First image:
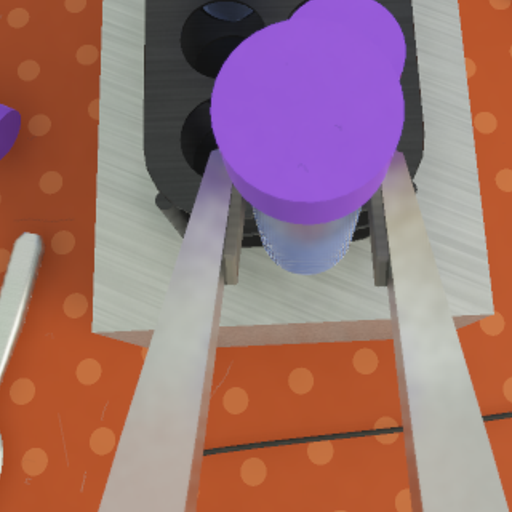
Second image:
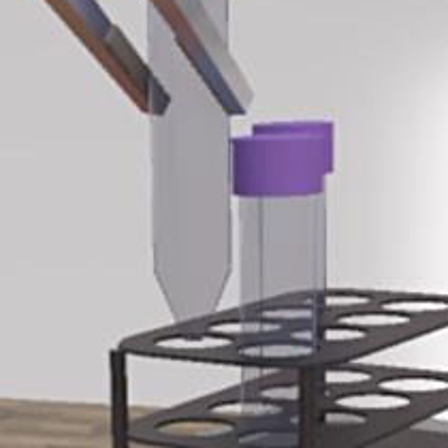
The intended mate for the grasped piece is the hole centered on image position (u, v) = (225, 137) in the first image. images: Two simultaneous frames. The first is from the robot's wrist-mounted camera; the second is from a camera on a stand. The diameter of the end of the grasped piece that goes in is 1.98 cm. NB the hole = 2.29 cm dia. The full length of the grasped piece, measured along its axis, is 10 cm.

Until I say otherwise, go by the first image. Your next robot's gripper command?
Shift the grasped piece 20.1 mm left and 27.2 mm up in the image. Then guide it straight in.
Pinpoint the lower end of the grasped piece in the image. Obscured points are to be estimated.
(306, 242)
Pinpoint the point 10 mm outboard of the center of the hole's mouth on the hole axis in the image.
(222, 126)
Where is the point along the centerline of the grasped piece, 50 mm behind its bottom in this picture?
(306, 195)
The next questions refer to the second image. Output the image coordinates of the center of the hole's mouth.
(193, 340)
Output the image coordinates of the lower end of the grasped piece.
(193, 339)
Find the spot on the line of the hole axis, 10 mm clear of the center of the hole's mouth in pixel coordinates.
(192, 304)
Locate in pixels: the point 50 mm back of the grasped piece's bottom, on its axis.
(190, 141)
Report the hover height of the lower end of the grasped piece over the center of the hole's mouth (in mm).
6.2 mm
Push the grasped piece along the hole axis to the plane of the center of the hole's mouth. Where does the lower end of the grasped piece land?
(194, 363)
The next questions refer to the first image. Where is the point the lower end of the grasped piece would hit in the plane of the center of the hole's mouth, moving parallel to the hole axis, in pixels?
(306, 246)
